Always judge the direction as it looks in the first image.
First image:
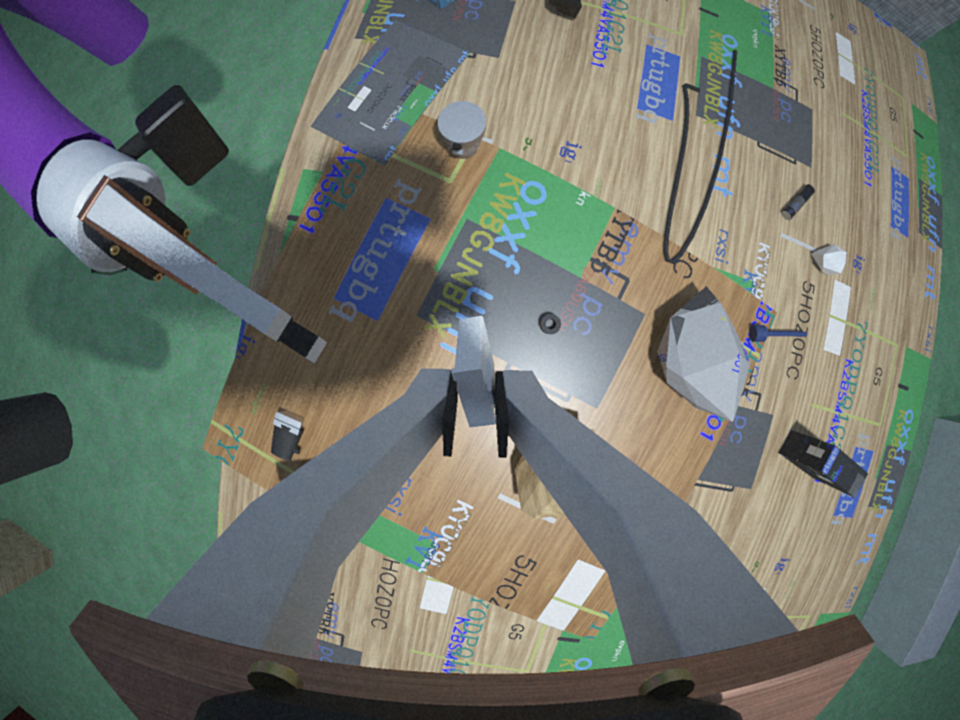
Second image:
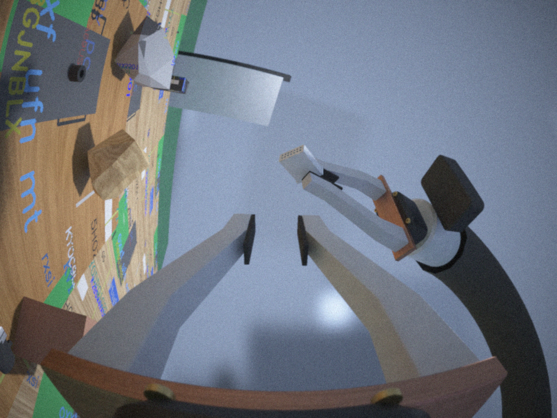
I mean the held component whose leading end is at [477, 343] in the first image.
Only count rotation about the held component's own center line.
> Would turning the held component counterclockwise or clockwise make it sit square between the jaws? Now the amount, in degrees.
12.7 deg clockwise
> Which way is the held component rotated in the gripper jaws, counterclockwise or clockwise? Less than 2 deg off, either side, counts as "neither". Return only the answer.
Counterclockwise
